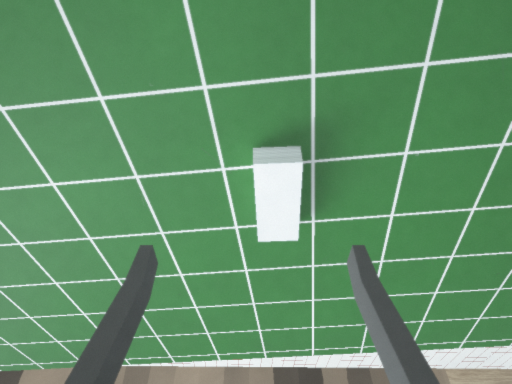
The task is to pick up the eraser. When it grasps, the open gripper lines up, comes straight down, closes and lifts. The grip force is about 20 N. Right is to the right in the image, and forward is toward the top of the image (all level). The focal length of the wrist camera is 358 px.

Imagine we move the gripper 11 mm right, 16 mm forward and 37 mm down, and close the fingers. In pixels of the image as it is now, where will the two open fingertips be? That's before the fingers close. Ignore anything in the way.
[190, 165] and [364, 165]

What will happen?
It's held firmly, and lifts cleanly.
